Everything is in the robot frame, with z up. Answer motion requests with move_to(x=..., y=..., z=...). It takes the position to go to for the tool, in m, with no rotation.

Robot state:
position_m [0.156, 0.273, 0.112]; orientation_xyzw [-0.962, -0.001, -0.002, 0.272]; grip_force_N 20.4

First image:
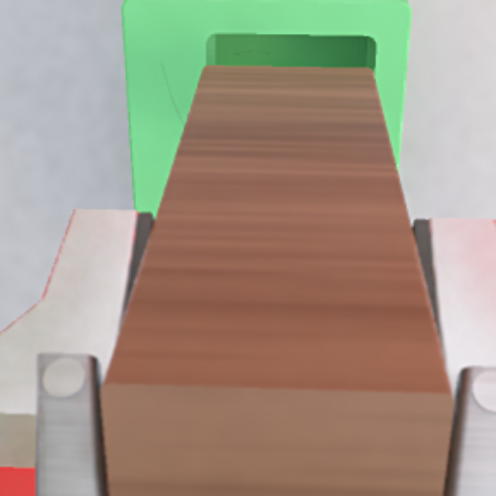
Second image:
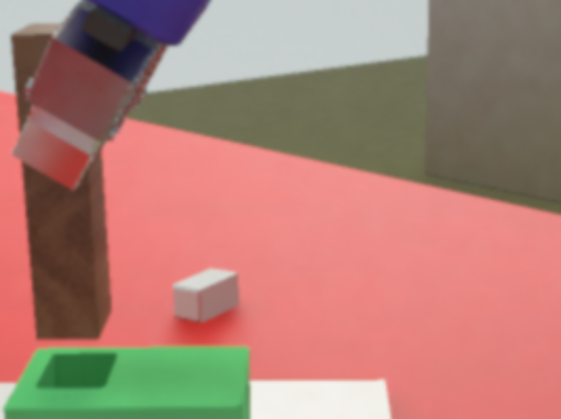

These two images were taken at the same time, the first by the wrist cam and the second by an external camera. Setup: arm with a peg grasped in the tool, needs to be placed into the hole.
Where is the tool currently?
[0.156, 0.273, 0.112]
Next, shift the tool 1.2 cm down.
move_to(x=0.156, y=0.273, z=0.100)
